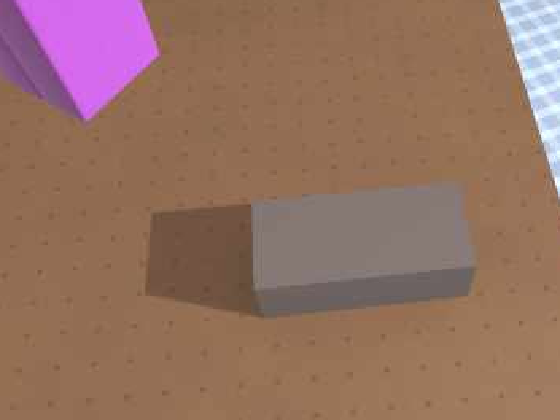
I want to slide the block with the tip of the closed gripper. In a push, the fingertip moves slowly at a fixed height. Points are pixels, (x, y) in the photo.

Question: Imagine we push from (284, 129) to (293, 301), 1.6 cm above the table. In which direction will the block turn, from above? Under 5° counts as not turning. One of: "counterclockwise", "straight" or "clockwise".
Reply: counterclockwise
